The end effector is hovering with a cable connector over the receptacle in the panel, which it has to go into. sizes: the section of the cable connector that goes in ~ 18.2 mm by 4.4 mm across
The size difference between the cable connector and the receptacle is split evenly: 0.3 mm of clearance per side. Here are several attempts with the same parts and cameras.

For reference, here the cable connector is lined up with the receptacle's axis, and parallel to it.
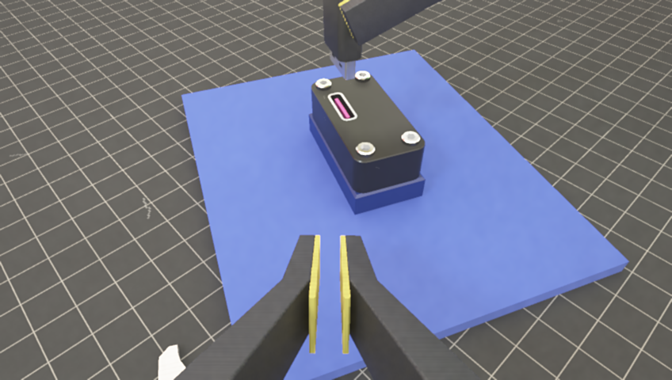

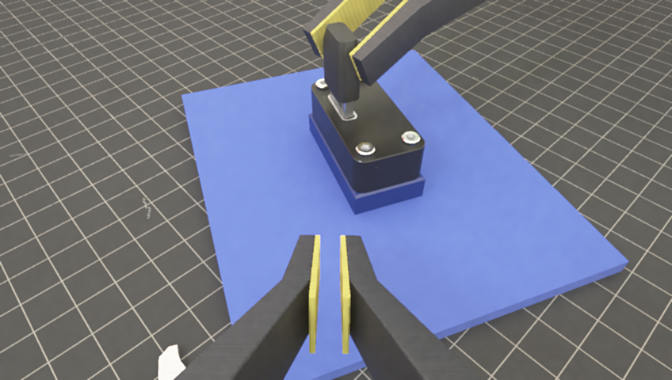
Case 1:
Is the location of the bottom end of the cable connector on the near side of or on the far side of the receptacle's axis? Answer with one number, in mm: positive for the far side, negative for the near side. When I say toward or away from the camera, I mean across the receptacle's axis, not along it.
-0.1

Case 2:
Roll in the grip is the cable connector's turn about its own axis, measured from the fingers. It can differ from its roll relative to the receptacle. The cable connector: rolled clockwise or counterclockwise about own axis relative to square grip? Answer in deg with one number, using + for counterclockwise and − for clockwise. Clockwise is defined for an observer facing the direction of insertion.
-21

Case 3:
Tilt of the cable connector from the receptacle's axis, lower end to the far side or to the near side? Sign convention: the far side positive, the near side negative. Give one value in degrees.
0
